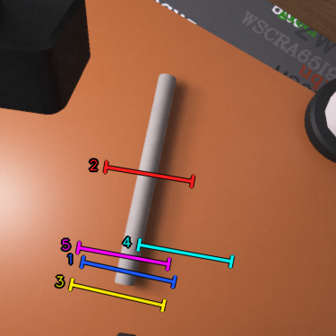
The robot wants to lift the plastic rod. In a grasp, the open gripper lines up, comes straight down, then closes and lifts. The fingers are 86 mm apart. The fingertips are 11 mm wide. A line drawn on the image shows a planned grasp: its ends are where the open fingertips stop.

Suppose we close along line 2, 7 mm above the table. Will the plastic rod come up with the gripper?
Yes
